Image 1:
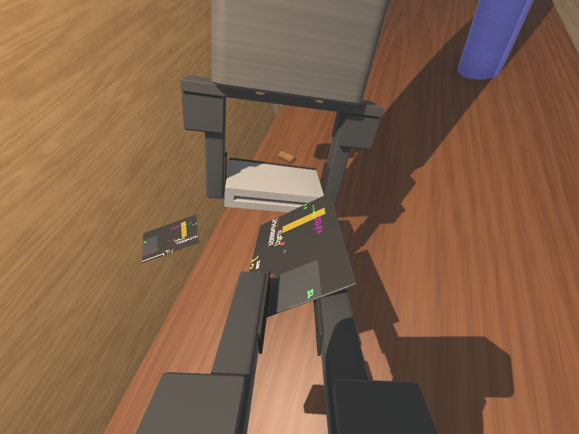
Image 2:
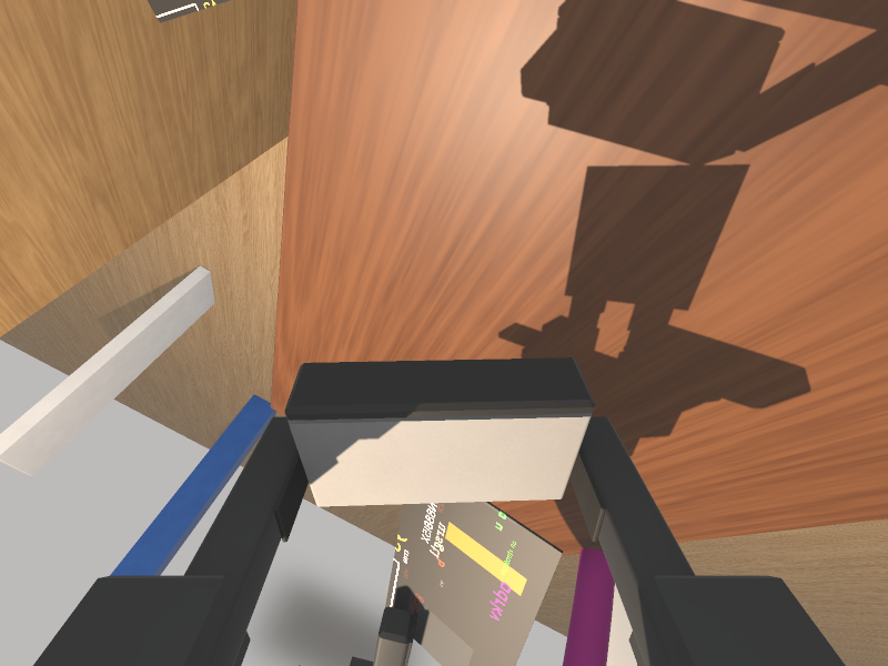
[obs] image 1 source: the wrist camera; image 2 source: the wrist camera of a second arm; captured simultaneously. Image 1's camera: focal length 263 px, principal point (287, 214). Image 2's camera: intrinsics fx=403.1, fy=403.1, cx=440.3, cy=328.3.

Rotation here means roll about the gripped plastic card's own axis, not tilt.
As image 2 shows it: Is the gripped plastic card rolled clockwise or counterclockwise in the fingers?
Clockwise
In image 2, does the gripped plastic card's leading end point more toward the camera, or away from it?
Toward
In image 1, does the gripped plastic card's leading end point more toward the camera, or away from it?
Away
